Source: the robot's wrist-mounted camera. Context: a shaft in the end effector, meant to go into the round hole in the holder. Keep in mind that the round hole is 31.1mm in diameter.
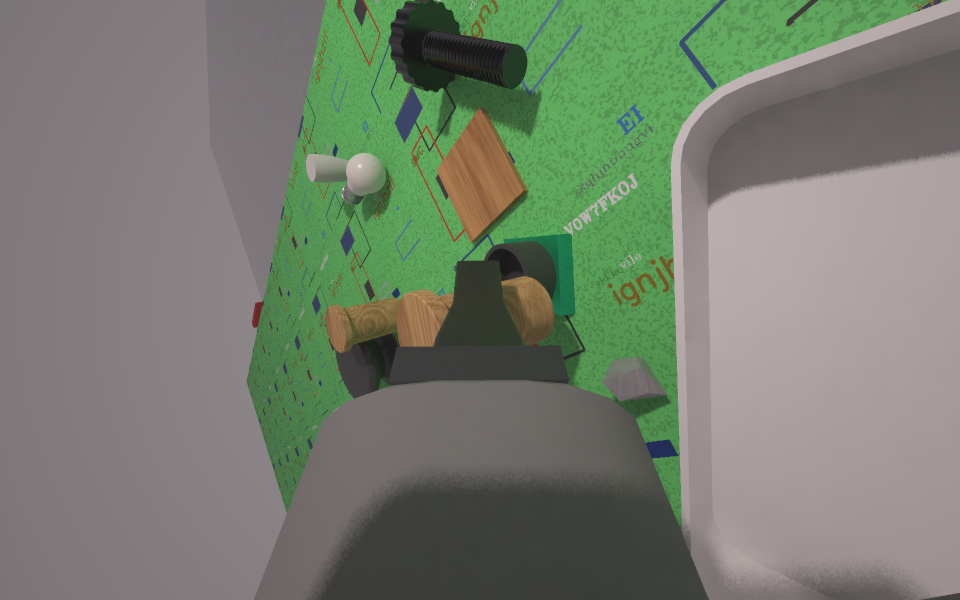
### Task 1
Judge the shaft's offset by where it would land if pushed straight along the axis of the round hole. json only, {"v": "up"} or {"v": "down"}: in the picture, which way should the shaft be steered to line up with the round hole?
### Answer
{"v": "up"}
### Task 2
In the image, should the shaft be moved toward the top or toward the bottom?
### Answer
Top
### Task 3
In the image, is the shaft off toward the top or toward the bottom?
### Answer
Bottom
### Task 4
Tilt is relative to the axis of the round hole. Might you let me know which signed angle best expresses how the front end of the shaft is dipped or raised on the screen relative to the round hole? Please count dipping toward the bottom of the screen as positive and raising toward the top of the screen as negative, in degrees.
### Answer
-2°
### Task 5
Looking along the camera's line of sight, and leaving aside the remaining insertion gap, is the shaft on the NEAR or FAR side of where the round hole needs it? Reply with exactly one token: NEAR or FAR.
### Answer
NEAR
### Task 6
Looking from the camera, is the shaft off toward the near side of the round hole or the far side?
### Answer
Near side
